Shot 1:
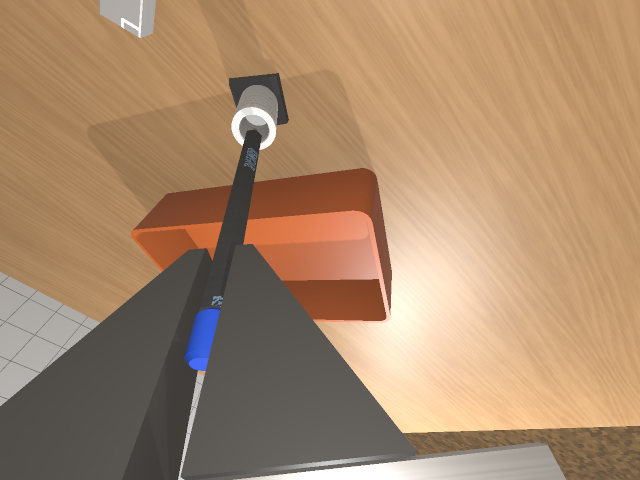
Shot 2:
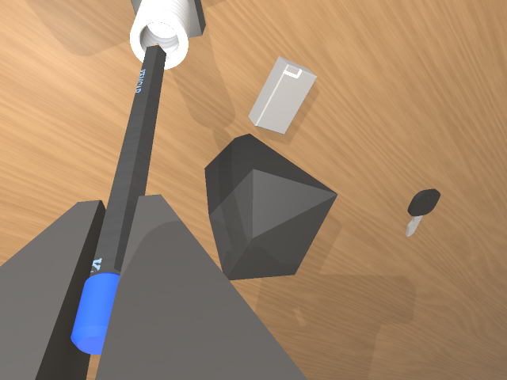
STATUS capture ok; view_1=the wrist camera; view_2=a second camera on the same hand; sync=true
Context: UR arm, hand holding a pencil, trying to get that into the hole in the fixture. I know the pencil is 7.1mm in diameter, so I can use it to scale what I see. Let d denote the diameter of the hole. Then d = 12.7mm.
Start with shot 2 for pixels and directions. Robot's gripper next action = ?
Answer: It's lined up and straight, so push it straight in.
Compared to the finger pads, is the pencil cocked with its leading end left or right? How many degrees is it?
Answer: Left, 1°
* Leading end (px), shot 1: (255, 128)
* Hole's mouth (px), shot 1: (254, 129)
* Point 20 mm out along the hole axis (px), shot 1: (249, 151)
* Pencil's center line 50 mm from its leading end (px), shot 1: (240, 194)
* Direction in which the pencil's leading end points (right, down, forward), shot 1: [-0.07, -0.67, 0.74]
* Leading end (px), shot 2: (157, 44)
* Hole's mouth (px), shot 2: (159, 42)
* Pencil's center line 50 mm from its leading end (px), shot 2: (140, 128)
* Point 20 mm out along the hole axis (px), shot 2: (153, 69)
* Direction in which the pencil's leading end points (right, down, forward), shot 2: [-0.09, -0.67, 0.74]
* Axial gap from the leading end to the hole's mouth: 0.2 mm
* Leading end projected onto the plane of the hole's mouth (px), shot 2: (157, 44)
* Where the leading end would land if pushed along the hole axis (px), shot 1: (255, 128)
